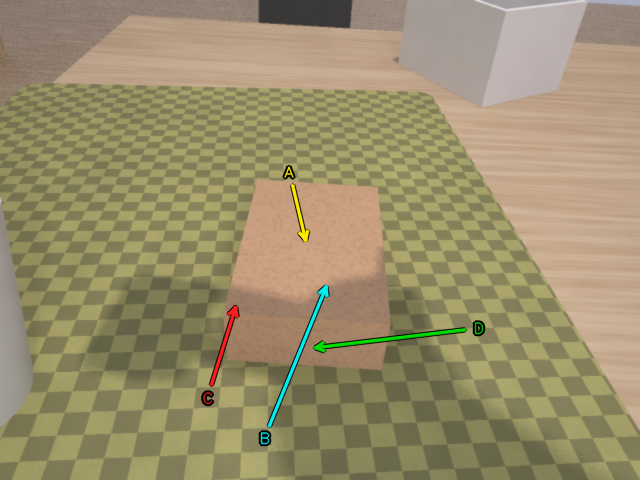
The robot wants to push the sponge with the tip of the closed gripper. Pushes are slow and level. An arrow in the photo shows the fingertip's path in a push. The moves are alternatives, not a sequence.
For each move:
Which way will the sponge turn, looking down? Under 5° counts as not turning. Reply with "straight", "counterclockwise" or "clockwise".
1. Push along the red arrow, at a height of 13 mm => clockwise
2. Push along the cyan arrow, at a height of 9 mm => counterclockwise
